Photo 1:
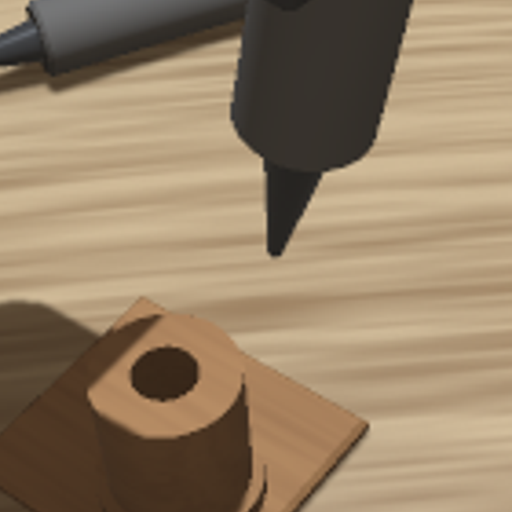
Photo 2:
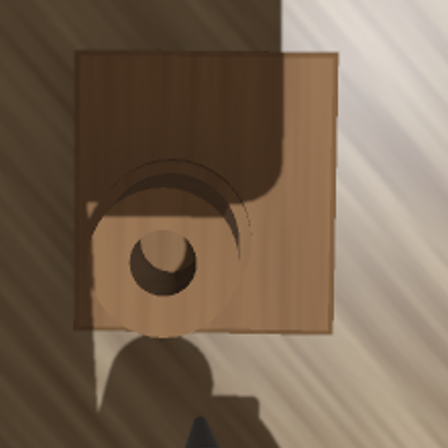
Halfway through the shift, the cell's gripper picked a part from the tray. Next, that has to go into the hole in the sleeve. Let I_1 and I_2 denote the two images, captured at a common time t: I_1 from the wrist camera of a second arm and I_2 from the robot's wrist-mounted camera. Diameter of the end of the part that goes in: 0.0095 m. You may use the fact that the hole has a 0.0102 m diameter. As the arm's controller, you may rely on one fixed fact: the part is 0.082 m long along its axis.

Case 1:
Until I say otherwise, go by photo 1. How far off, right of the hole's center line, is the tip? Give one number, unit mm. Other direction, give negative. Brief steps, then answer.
Tip at (275, 252), hole at (164, 373)
Gap along the axis ≈ 29.1 mm
Pushed straight in, it lands at (283, 394)
Its miss has a component of 115.9 px right
Scale that way ≈ 7.04 px/mm
Offset = 115.9 / 7.04 = 16.5 mm
Answer: 16.5

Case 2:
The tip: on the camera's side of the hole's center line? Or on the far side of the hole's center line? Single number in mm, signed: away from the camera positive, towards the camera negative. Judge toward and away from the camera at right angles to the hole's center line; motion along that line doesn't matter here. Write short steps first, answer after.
Tip at (275, 252), hole at (164, 373)
Gap along the axis ≈ 29.1 mm
Pushed straight in, it lands at (283, 394)
Its miss has a component of 34.2 px towards the camera
Scale that way ≈ 5.49 px/mm
Offset = 34.2 / 5.49 = 6.2 mm
Answer: -6.2

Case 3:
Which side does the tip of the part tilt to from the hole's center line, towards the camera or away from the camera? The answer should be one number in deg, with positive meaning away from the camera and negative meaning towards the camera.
4

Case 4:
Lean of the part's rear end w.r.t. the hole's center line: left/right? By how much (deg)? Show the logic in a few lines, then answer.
Tip at (275, 252)
30 mm back along its center line: (312, 79)
If it were straight, that would be at (263, 67)
The difference has a component of 46.7 px right
At about 9.0 px/mm, that's 46.7 / 9.0 = 5.2 mm
Its rear end leans asin(5.2 / 30) = 10° that way, so its tip points left
Answer: right, 10 degrees
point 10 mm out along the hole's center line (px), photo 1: (157, 328)
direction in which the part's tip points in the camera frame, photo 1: [-0.13, 0.56, 0.82]
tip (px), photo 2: (200, 422)
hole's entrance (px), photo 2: (163, 263)
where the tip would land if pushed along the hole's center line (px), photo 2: (206, 370)
